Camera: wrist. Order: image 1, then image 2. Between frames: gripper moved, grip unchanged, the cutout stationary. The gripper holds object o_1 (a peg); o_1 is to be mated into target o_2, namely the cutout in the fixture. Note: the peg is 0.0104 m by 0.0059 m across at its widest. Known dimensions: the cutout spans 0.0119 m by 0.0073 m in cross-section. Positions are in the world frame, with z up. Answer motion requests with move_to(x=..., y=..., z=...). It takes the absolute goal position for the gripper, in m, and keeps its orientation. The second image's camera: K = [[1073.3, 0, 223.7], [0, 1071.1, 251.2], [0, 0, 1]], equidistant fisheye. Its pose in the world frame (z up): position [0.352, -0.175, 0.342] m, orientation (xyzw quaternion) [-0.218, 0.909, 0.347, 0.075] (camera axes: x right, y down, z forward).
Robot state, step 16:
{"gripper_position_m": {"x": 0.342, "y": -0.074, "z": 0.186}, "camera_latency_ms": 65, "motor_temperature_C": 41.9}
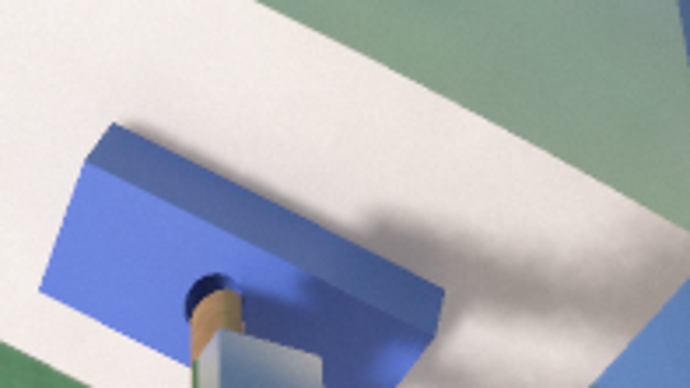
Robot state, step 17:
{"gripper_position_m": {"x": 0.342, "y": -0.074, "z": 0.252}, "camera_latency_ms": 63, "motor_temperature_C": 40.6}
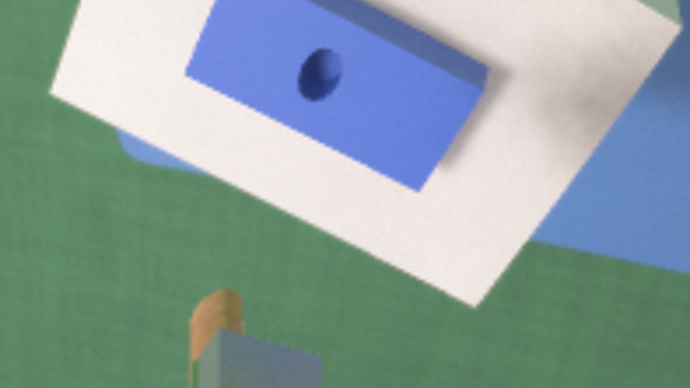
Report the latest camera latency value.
63 ms
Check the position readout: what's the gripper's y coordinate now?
-0.074
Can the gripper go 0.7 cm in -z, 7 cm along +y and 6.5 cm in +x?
move_to(x=0.407, y=-0.004, z=0.245)
